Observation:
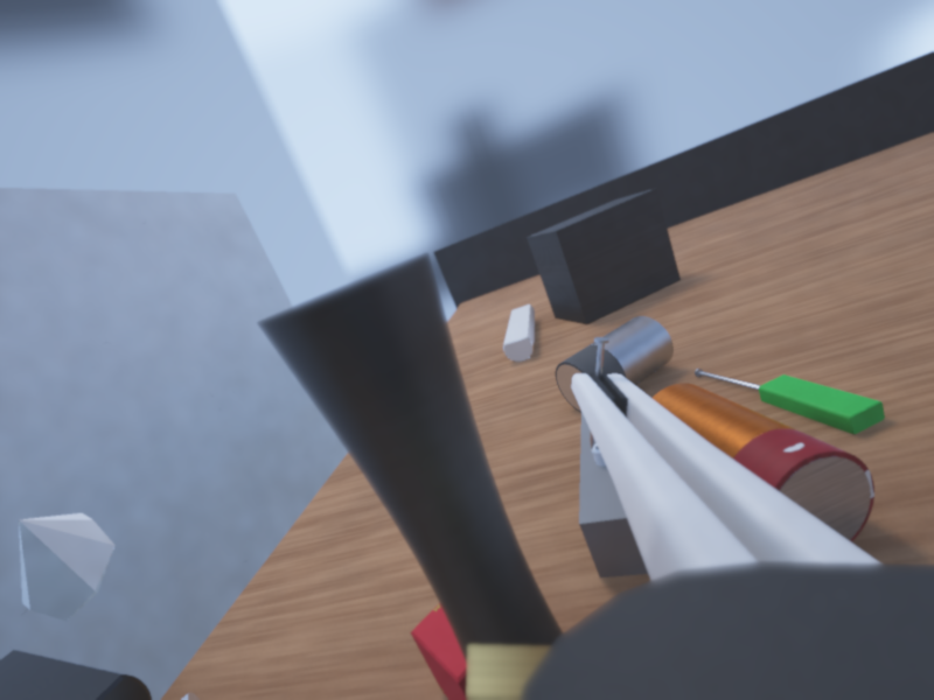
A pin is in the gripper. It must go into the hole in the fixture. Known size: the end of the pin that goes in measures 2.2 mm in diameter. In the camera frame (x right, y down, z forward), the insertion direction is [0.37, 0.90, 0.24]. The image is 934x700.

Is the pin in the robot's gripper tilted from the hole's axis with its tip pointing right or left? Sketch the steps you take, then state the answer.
Tip at (592, 449)
30 mm back along its center line: (598, 371)
If it were straight, that would be at (566, 376)
The difference has a component of 32.9 px right
At about 2.95 px/mm, that's 32.9 / 2.95 = 11.2 mm
Its upper end leans asin(11.2 / 30) = 22° that way, so its tip points left
Final answer: Left

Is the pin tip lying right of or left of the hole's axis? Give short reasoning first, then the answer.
Tip at (592, 449), hole at (599, 446)
Gap along the axis ≈ 0.2 mm
Pushed straight in, it lands at (592, 449)
Its miss has a component of 8.3 px left
Scale that way ≈ 2.8 px/mm
Offset = 8.3 / 2.8 = 3.0 mm
Final answer: Left
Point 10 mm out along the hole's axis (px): (591, 423)
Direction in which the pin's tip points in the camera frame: [-0.01, 0.97, 0.25]
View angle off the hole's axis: 58°
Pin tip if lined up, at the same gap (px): (599, 446)
